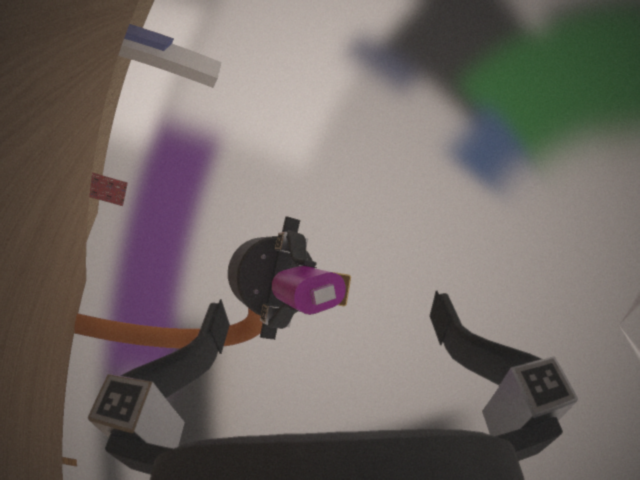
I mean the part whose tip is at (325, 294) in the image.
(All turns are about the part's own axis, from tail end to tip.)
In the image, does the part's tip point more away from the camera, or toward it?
Toward
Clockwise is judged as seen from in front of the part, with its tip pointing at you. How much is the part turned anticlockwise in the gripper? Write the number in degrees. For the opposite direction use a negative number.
26
